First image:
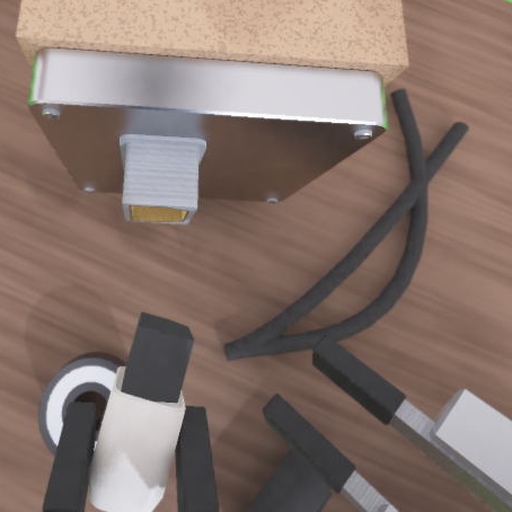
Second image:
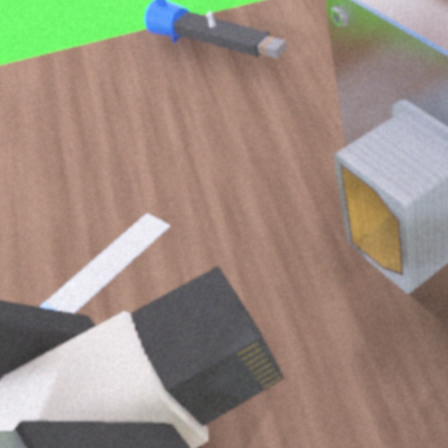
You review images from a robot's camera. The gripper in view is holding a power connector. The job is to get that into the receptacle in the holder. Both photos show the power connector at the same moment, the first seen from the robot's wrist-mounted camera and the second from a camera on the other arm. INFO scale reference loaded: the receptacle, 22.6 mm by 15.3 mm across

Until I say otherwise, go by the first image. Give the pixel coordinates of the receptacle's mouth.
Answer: (158, 214)
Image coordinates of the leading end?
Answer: (166, 325)
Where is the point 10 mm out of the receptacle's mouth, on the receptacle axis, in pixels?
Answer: (156, 249)
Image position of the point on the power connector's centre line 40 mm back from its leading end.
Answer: (124, 478)
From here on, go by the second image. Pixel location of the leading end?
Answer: (255, 328)
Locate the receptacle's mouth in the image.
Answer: (373, 226)
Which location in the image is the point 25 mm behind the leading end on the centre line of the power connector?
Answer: (121, 404)
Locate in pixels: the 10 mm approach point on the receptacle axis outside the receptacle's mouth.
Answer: (333, 254)
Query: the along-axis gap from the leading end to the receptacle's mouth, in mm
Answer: 31 mm
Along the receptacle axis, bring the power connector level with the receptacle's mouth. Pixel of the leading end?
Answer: (385, 233)
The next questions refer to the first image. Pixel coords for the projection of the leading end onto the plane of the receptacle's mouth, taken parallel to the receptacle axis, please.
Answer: (170, 215)
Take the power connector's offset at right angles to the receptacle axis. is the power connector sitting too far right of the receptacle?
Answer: yes
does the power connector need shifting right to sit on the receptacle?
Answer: no
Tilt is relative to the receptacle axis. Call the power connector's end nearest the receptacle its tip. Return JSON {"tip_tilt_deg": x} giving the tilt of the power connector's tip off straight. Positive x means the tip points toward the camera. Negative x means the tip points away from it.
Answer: {"tip_tilt_deg": 7}
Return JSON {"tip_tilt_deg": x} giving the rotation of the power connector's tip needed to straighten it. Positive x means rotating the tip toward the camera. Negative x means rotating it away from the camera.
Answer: {"tip_tilt_deg": -7}
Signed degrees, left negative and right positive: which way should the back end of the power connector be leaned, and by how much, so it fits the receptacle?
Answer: +13°
